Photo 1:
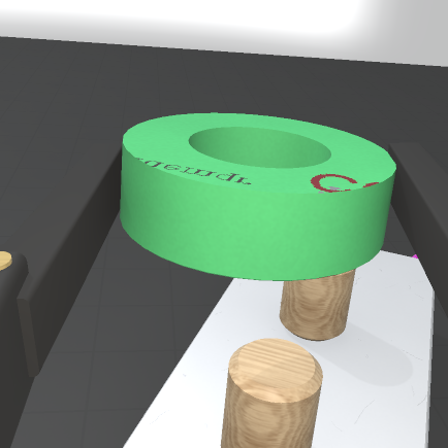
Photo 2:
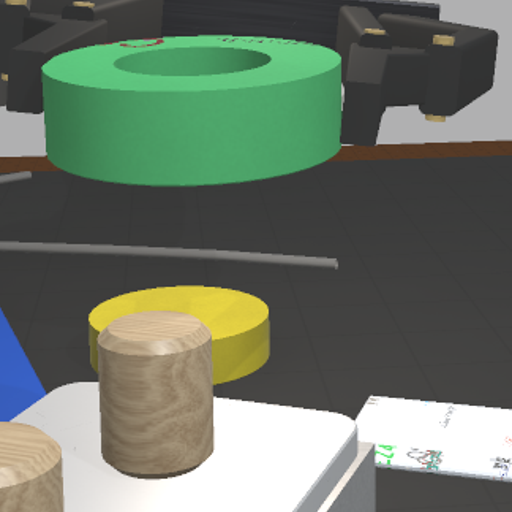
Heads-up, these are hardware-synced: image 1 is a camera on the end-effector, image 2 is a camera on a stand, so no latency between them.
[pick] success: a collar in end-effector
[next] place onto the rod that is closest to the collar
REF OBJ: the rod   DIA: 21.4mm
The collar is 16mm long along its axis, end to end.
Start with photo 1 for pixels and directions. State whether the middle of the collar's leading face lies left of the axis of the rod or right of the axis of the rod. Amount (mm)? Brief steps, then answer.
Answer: Bottom at [252, 218], rod at [276, 361]
Gap along the axis ≈ 34.4 mm
Pushed straight on, it lands at [237, 355]
Its miss has a component of 39.3 px left
Scale that way ≈ 4.45 px/mm
Offset = 39.3 / 4.45 = 8.8 mm
So: Left, 8.8 mm
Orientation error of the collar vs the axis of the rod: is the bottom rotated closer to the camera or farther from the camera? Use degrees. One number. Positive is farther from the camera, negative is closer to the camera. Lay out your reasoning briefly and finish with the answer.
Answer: If it were straight, the collar would be seen about 65° from end-on
It's seen about 68° from end-on
Its tail end leans 68 - 65 = 3° farther from the camera, so its bottom points closer to the camera
So: -3
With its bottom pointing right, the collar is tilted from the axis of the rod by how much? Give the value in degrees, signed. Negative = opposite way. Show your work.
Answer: Bottom at [252, 218]
10 mm back along its center line: [257, 173]
If it were straight, that would be at [257, 173]
The difference has a component of 0.2 px left
At about 4.97 px/mm, that's 0.2 / 4.97 = 0.0 mm
Its tail end leans asin(0.0 / 10) = 0° that way
So: 0
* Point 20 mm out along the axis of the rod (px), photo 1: [286, 285]
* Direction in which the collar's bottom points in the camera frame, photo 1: [-0.10, 0.95, 0.30]
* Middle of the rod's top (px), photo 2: [154, 325]
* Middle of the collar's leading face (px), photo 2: [195, 146]
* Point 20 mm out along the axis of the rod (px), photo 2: [151, 221]
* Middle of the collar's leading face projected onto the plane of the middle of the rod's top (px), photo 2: [200, 327]
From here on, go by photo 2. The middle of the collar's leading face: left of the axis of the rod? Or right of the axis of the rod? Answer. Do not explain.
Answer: Right
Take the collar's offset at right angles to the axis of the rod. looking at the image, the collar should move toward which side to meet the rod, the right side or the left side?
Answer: the left side
